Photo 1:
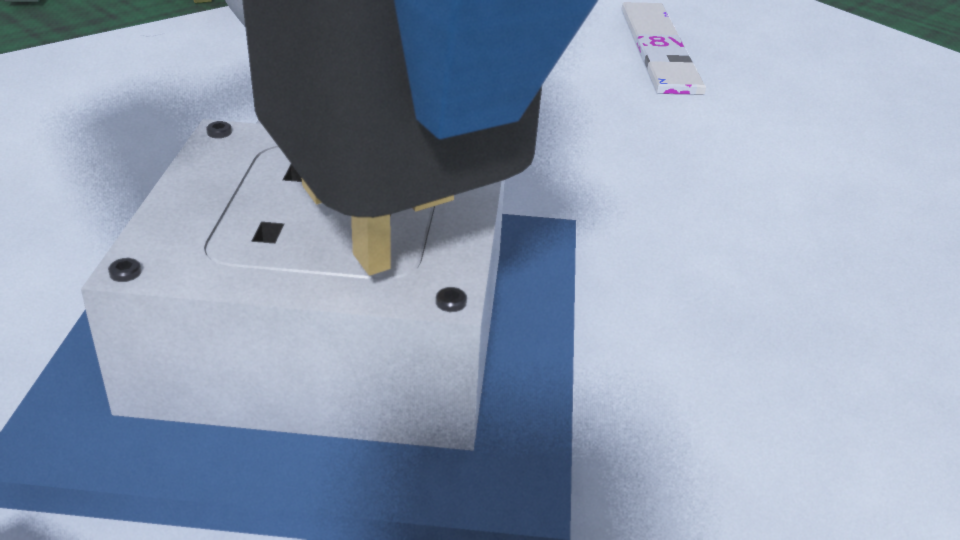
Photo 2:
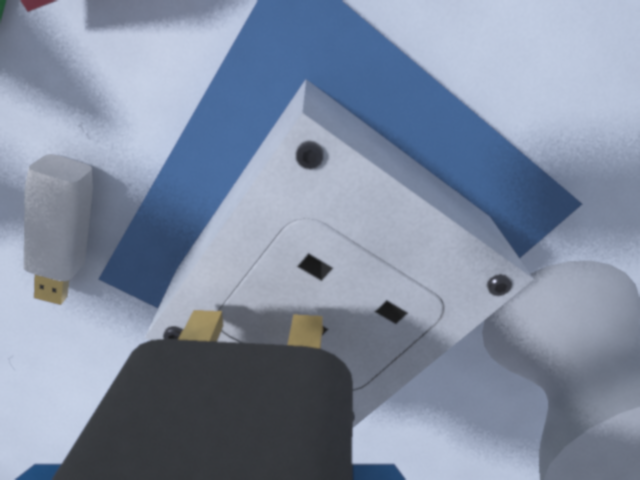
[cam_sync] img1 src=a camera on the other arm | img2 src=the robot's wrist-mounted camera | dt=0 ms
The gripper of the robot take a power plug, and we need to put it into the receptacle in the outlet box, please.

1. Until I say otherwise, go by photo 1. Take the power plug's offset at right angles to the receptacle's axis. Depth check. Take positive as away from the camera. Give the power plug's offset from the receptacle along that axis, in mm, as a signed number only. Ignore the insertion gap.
-12.3
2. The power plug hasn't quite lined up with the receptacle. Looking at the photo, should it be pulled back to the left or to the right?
It should be pulled back to the left.
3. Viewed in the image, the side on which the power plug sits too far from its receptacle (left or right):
Right
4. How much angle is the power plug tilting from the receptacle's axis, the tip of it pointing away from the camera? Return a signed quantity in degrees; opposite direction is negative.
4.8
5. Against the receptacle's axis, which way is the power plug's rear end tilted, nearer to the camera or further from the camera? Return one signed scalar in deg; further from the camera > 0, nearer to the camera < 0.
-4.8
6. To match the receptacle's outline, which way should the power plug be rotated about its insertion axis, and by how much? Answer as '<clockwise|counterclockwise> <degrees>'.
clockwise 36.0
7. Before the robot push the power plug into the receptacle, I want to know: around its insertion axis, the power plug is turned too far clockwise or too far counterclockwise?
Too far counterclockwise
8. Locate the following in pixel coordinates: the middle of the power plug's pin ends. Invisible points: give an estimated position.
[392, 213]
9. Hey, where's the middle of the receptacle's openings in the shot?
[331, 205]
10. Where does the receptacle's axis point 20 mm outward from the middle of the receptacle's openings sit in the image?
[326, 111]
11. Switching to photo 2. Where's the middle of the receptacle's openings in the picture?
[329, 316]
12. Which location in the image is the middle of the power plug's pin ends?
[261, 350]
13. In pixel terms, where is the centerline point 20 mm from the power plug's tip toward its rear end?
[241, 425]
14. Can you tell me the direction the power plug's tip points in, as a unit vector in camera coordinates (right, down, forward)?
[0.07, -0.49, 0.87]
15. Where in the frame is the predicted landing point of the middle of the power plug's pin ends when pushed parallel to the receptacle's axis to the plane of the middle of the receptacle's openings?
[263, 333]
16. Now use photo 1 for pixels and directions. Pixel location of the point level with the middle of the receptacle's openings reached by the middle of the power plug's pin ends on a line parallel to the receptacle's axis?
[393, 239]
